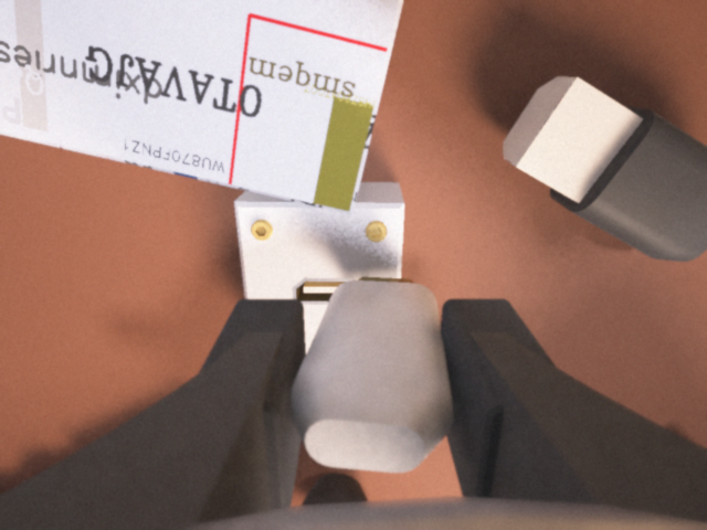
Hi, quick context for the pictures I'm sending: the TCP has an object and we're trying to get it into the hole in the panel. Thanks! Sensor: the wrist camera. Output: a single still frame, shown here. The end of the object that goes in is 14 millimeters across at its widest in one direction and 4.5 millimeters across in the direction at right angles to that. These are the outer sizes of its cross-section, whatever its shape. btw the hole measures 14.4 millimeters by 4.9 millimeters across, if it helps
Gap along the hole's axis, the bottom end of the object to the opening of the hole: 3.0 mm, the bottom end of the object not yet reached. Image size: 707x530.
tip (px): (385, 287)
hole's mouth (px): (328, 291)
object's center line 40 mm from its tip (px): (369, 404)
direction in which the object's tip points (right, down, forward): [0.12, -0.32, 0.94]
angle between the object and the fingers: 8 deg
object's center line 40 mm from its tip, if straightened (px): (396, 429)
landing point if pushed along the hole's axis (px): (385, 281)

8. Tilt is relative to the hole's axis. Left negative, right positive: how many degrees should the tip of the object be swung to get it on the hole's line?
-5°

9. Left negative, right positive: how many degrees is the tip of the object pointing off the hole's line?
5°

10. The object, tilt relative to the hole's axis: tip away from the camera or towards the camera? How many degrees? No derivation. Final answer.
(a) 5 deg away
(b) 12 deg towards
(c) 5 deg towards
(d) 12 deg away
a

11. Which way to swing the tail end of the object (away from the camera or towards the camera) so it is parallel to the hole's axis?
away

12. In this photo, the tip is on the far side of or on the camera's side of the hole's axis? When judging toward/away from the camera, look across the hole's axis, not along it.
camera's side

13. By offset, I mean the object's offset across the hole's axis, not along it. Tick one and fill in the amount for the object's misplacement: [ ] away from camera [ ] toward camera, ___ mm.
Toward camera, 3.3 mm

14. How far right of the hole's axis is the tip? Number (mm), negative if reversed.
12.0

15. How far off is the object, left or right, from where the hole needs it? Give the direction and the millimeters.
12.0 mm right

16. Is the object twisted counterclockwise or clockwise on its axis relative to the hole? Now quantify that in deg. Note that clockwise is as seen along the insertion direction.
0 deg
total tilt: 7 deg
